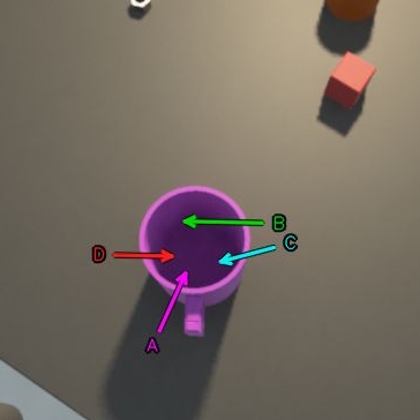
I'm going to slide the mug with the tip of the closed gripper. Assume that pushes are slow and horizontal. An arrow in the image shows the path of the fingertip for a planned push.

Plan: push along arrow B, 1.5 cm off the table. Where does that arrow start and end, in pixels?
From [262, 223] to [185, 221]

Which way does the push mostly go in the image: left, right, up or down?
left

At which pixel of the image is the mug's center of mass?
[198, 260]

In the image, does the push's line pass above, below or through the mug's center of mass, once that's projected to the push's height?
Above it

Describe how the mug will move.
It slides, and turns counterclockwise by about 45° (seen from above).
